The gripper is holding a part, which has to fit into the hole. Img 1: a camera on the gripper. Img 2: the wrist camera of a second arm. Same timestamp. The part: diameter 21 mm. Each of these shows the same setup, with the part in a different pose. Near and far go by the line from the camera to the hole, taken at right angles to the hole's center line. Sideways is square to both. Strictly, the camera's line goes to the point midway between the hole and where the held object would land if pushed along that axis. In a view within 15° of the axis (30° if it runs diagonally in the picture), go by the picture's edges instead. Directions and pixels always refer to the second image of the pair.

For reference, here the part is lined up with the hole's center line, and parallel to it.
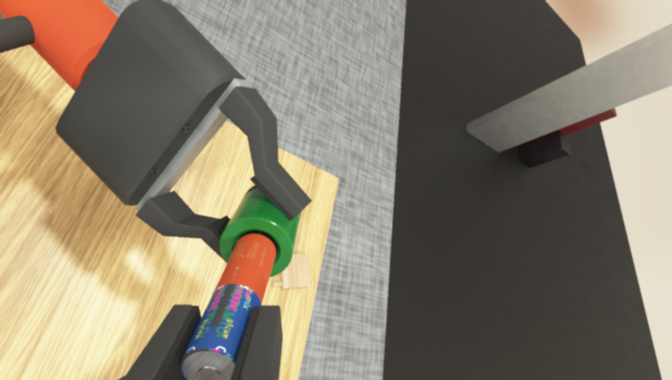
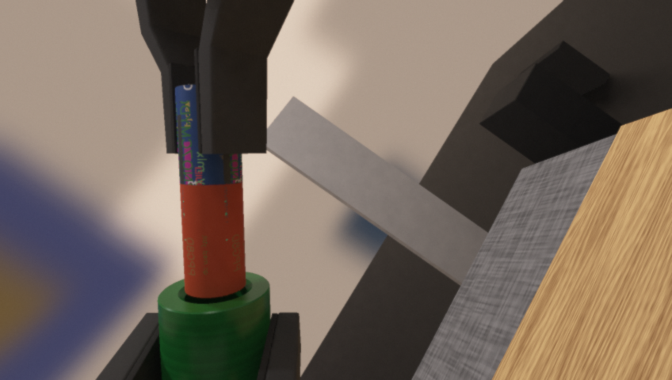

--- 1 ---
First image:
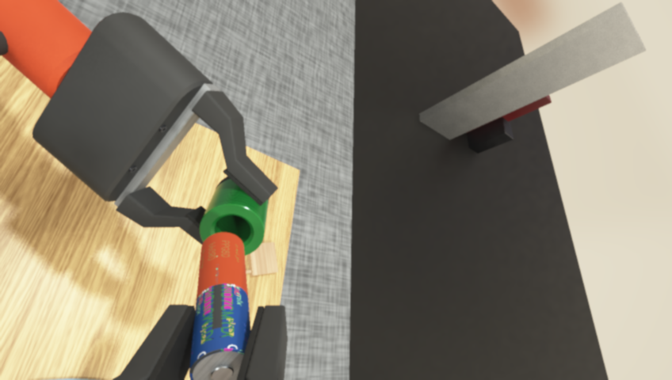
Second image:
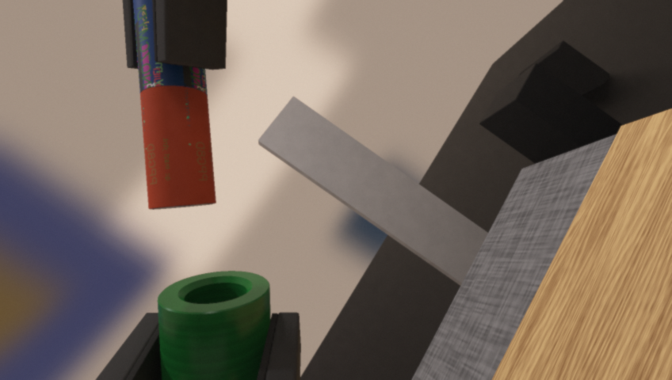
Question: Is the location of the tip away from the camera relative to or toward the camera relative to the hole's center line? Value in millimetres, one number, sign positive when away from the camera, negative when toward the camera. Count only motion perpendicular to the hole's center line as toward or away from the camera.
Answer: -2.4
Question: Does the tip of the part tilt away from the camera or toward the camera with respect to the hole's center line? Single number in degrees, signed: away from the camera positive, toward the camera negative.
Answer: -9.5
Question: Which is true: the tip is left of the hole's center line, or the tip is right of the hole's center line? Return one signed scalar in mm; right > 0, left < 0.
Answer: -9.5
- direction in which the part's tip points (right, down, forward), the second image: [0.10, 0.99, -0.04]
